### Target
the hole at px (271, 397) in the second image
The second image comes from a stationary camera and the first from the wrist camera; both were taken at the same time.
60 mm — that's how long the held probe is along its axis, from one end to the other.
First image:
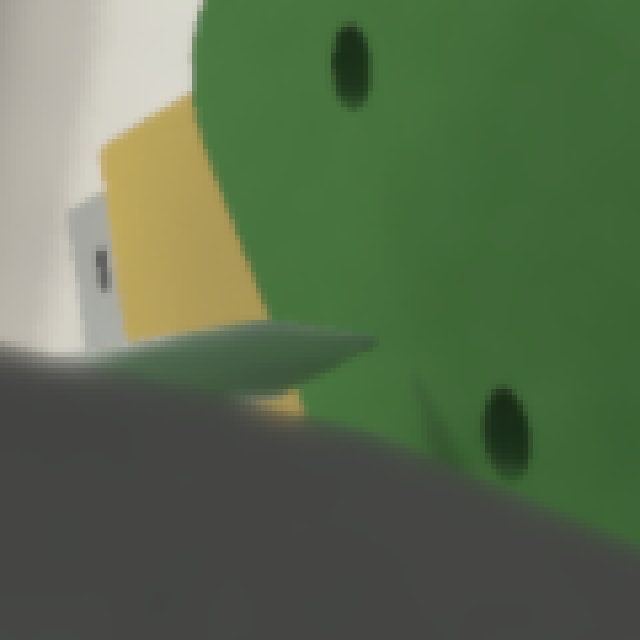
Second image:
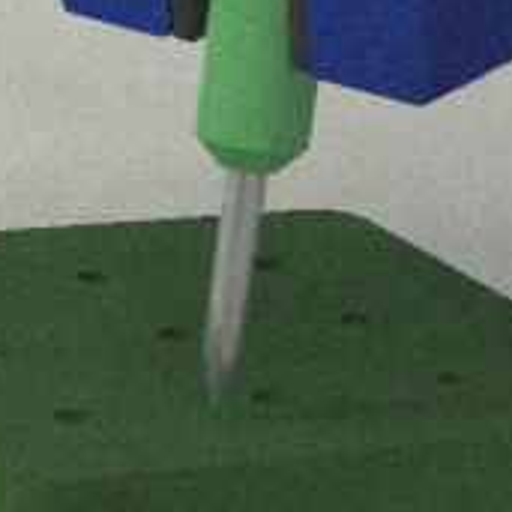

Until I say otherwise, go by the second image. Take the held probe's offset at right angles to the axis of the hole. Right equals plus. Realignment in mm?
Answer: 4.2 mm

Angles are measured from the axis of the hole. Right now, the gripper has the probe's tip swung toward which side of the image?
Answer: Left

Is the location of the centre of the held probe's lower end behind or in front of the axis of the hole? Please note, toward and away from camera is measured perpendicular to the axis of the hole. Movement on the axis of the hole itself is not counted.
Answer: In front

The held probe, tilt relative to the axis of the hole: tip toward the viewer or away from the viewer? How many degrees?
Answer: 4° toward
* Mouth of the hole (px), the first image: [506, 434]
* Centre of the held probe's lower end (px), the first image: [374, 340]
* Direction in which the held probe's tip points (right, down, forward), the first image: [0.95, -0.15, 0.26]
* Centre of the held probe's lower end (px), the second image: [214, 406]
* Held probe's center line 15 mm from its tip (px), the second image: [242, 203]
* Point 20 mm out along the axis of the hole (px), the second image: [288, 131]
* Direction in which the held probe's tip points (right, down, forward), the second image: [-0.14, 0.89, 0.42]
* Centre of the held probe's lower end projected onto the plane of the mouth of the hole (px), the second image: [213, 421]
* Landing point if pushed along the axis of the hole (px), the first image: [402, 338]

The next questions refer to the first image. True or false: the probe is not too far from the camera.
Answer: False

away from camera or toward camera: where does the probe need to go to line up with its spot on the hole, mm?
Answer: toward camera, 6.8 mm

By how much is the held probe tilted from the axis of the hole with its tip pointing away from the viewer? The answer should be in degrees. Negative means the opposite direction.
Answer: 4
